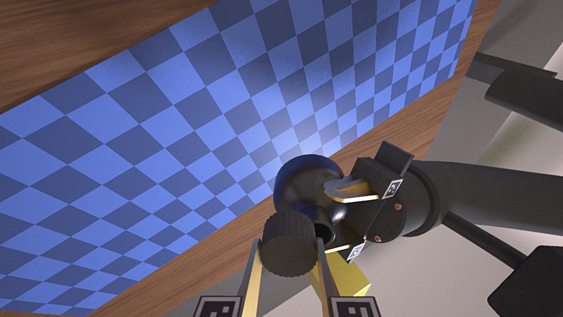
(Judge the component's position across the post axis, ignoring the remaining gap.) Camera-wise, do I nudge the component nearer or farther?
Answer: farther
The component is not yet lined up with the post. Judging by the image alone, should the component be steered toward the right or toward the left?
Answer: Toward the right
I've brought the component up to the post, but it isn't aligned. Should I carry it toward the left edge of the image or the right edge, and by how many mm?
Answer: The right edge, 17.0 mm
